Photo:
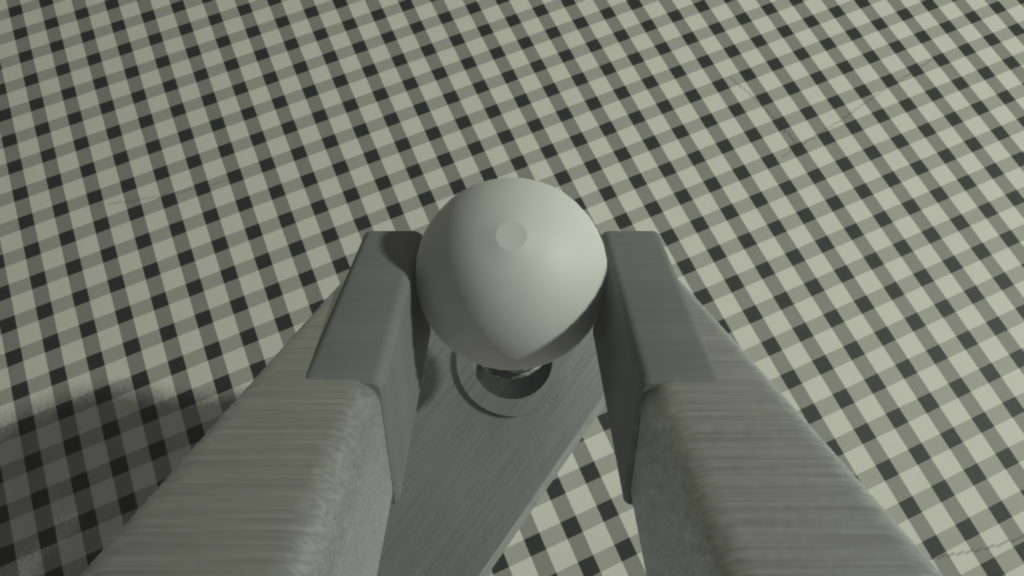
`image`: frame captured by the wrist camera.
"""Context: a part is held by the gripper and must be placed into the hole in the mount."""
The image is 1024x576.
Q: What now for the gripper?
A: It's lined up and straight, so push it straight in.
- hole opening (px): [512, 359]
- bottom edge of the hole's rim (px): [512, 399]
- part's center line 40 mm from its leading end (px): [511, 261]
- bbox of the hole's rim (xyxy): [472, 321, 552, 399]
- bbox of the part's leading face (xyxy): [472, 300, 551, 376]
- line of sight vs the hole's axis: 14°
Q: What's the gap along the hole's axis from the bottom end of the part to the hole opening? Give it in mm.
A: Hard to tell from nearly end-on: roughly 14 to 30 mm. A side view would help.
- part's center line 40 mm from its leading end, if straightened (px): [511, 259]
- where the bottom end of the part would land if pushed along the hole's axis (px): [511, 359]
